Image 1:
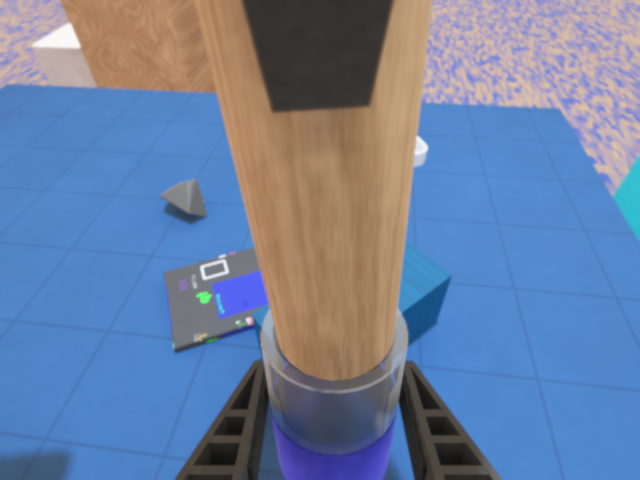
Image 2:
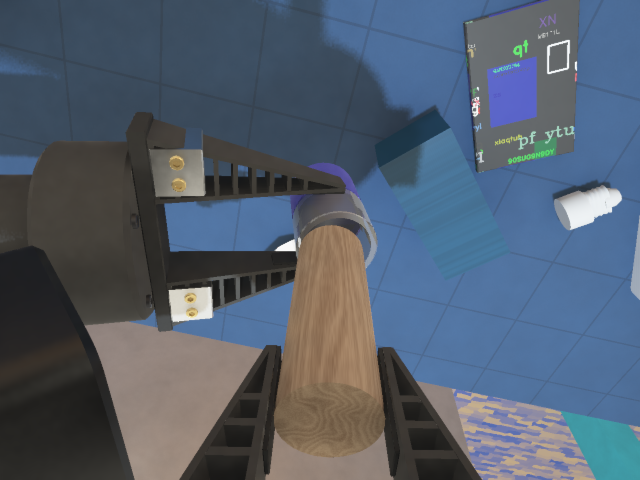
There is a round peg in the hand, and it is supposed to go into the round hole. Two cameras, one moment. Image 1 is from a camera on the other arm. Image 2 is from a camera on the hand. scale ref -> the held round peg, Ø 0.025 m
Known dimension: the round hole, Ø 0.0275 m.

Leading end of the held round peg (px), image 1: (335, 325)
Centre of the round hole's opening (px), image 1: (333, 327)
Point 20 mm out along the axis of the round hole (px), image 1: (334, 256)
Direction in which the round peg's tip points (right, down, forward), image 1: [0.06, 0.72, 0.69]
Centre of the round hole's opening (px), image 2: (337, 248)
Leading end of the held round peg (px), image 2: (330, 254)
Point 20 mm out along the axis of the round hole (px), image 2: (345, 278)
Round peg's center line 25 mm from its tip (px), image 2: (330, 291)
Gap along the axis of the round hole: 3.8 mm
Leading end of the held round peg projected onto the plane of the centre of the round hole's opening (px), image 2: (329, 248)
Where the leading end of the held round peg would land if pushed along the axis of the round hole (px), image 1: (335, 337)

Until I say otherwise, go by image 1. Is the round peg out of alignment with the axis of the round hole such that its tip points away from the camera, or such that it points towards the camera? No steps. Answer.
Away

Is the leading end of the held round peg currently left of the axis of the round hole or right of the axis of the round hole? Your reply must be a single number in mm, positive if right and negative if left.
0.3

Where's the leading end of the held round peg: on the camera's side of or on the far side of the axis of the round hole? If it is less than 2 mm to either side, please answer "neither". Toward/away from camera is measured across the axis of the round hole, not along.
Camera's side

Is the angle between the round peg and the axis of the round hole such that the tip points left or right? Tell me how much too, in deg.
2 degrees right

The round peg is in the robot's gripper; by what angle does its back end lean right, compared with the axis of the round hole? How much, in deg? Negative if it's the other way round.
-2

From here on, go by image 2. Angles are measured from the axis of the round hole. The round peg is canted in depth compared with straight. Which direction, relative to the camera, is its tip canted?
Away from the camera

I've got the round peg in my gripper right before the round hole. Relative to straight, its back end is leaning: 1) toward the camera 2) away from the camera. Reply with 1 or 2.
1

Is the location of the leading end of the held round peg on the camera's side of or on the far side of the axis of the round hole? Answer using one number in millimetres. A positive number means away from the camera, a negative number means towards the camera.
-0.7
